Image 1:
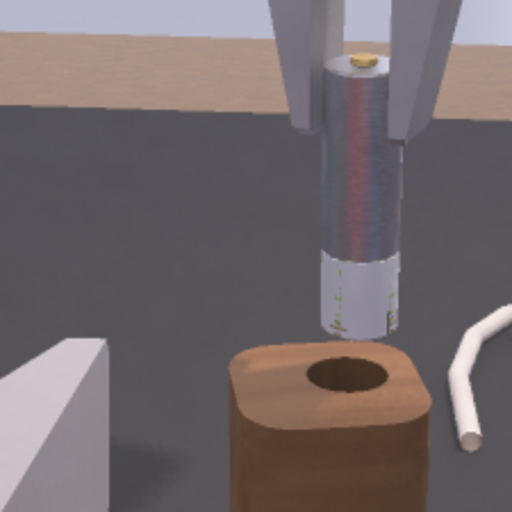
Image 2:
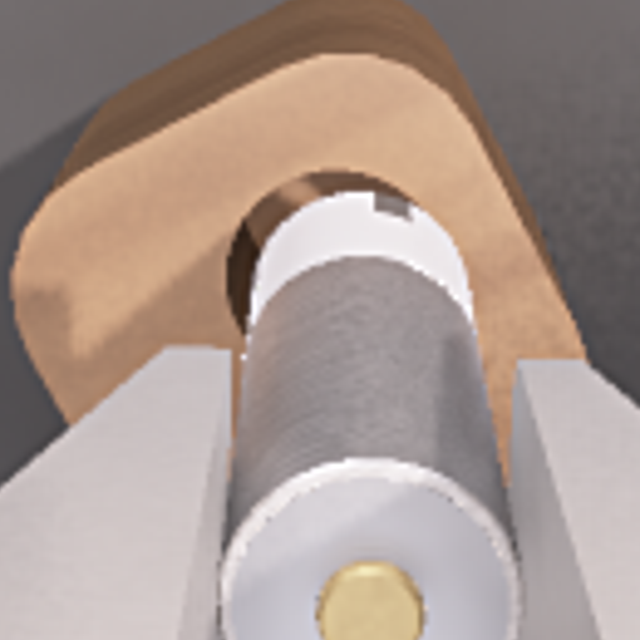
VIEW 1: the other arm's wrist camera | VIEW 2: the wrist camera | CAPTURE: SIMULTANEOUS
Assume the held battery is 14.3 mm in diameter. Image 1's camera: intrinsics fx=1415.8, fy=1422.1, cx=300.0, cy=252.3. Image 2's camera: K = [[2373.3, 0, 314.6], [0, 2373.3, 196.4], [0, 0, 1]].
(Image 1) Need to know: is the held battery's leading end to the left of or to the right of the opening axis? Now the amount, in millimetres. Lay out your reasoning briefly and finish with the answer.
Tip at (359, 324), opening at (347, 374)
Gap along the axis ≈ 9.9 mm
Pushed straight in, it lands at (357, 372)
Its miss has a component of 10.1 px right
Scale that way ≈ 5.27 px/mm
Offset = 10.1 / 5.27 = 1.9 mm
So: right, 1.9 mm
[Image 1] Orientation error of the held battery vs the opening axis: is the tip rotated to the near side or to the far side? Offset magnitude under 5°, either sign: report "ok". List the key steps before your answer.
If it were straight, the held battery would be seen about 67° from end-on
It's seen about 64° from end-on
Its rear end leans 67 - 64 = 3° to the near side, so its tip points to the far side
So: ok
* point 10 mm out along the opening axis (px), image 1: (348, 325)
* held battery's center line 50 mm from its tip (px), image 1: (364, 64)
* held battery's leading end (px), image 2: (360, 294)
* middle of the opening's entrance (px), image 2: (336, 278)
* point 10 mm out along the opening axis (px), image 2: (335, 314)
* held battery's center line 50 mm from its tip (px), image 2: (370, 608)
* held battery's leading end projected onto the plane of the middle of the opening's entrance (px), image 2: (359, 260)
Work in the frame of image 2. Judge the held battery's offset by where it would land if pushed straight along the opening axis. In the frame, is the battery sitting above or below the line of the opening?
Above
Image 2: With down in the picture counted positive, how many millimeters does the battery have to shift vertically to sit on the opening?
1.4 mm
